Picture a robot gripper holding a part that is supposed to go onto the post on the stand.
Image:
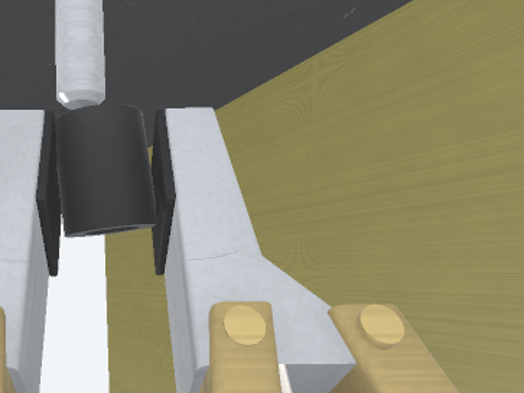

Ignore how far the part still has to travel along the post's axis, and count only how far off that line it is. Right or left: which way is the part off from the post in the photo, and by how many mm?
Right, 2.9 mm
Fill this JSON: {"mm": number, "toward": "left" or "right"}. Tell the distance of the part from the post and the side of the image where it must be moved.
{"mm": 2.9, "toward": "left"}
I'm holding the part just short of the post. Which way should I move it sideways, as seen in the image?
Left.
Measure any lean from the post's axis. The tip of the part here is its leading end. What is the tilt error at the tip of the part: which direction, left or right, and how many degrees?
Left, 5°
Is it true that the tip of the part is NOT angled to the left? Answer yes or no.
no
